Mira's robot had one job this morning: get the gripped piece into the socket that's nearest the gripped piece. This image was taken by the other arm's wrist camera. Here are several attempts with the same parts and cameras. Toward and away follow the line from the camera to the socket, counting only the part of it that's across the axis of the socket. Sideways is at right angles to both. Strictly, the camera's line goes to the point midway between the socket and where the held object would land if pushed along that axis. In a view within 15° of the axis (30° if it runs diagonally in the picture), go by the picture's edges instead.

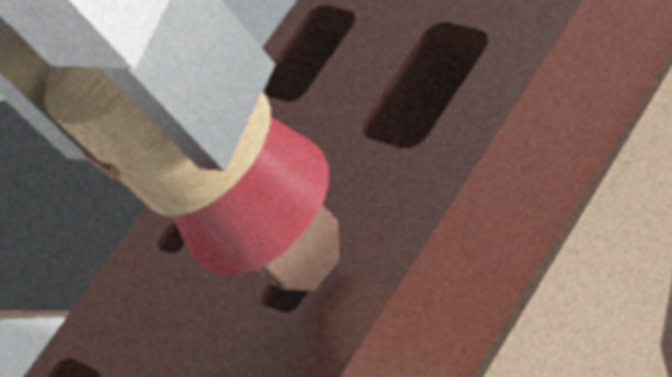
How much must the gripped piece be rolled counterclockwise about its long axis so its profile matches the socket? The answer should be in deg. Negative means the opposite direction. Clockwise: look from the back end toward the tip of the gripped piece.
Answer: 10.7

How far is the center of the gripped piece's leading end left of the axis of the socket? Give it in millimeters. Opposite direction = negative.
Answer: -3.1
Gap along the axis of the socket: 3.4 mm

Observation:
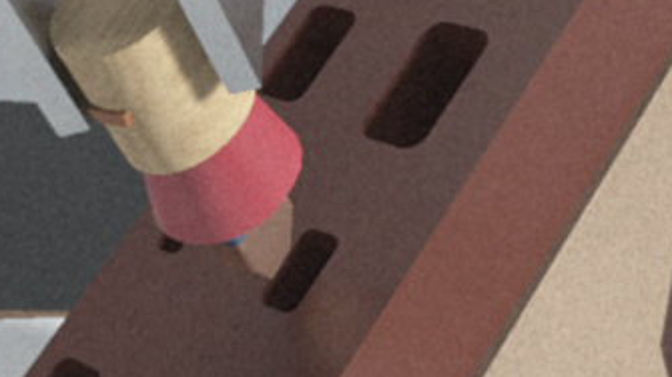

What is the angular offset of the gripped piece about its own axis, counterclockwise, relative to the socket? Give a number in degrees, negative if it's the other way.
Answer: 7.7

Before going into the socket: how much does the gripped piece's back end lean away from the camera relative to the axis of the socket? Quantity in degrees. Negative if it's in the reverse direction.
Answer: 0.7

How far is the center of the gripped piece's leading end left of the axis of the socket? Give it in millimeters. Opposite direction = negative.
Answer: 2.9
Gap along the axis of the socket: 7.8 mm
